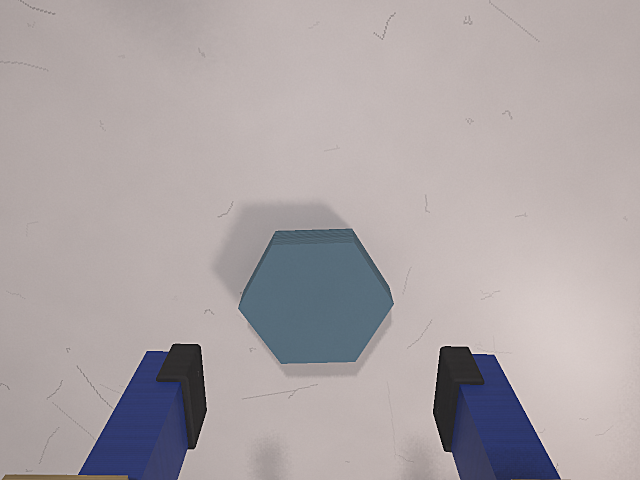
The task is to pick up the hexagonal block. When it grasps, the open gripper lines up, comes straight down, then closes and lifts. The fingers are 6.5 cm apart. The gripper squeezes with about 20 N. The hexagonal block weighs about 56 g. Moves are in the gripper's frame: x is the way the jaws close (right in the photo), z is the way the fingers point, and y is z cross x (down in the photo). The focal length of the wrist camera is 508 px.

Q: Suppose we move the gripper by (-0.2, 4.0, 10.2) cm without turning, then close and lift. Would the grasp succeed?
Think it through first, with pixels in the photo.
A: Open fingertips: (250, 316) and (381, 317)
Their height above the table: 0.7 cm
Way in: a finger hits the hexagonal block at (386, 308).
Answer: No.

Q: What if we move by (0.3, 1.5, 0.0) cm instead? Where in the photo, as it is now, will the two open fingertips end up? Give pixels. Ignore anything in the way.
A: (217, 421) and (440, 423)

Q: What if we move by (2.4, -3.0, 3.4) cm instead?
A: (293, 235) and (496, 237)
